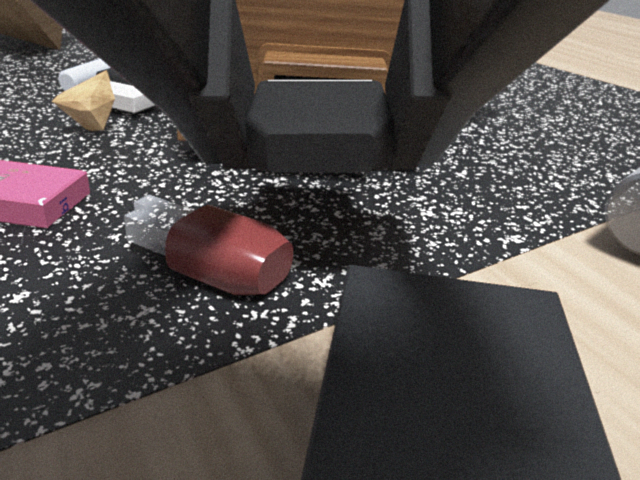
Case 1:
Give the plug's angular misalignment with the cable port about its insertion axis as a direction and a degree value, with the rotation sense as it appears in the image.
anticlockwise 3 deg
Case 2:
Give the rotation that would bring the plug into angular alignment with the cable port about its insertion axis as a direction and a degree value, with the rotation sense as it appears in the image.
clockwise 3 deg
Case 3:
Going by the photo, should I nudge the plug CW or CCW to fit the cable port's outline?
Nudge it 3° CW.
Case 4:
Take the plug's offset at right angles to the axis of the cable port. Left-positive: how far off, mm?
1.2 mm
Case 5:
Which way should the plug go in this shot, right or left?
It should go right.
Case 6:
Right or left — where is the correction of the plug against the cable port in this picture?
Right
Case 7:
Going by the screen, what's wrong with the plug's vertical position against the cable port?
It's high
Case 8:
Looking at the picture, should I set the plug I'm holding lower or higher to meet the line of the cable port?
lower
